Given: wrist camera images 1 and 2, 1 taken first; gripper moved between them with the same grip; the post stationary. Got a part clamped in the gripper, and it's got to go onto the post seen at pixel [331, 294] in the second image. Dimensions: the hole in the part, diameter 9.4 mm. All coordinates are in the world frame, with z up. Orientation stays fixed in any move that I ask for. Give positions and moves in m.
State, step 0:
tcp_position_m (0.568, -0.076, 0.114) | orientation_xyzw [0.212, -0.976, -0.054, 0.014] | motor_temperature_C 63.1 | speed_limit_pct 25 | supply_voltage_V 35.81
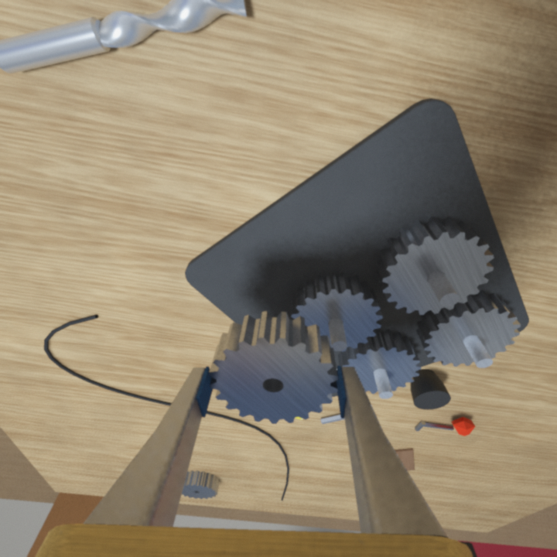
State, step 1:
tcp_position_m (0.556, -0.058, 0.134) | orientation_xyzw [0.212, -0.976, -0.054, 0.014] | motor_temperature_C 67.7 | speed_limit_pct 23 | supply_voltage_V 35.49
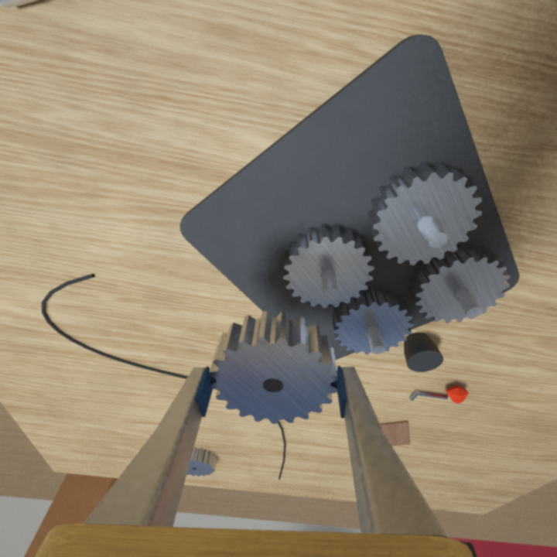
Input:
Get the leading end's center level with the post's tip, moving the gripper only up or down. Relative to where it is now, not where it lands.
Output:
(0.000, 0.000, -0.044)
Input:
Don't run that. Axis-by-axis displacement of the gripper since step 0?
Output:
(-0.012, 0.018, 0.020)
